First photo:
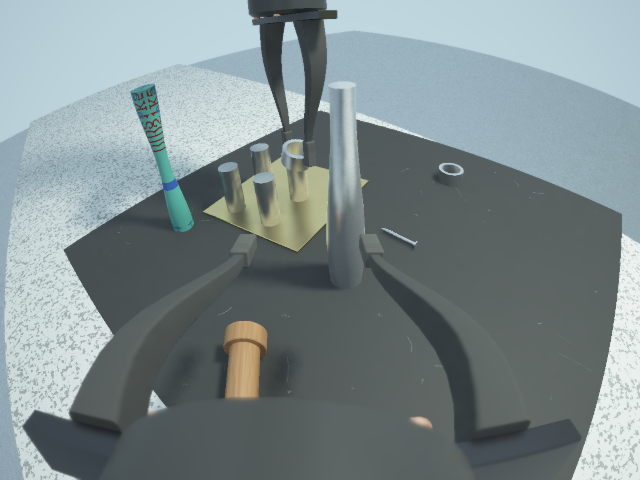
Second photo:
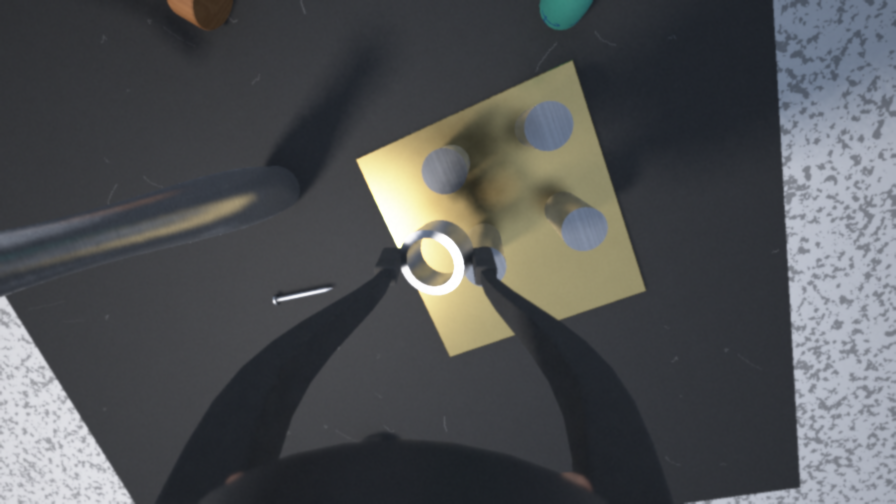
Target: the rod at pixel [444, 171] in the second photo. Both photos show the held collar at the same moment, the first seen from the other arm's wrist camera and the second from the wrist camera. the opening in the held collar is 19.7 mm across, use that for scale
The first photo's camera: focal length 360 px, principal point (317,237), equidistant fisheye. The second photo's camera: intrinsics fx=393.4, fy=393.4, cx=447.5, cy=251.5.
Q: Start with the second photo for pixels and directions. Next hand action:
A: Tilt the held collar's back end 16 deg to the right and 5 deg toward the top of the picture, pivoting on its leading end. Shift the held collar 31.3 mm toward the top of the picture. Then slide it straight on.
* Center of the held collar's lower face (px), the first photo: (296,161)
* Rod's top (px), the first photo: (263,177)
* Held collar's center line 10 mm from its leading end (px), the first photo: (298,152)
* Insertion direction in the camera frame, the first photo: [0.06, 0.77, 0.64]
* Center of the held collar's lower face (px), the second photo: (443,250)
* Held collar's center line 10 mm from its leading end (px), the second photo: (433,259)
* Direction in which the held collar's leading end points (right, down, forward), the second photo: [0.35, -0.35, 0.87]
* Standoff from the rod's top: 3.8 mm
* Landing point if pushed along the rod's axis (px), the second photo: (444,248)
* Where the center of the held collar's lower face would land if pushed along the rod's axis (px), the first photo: (296,165)
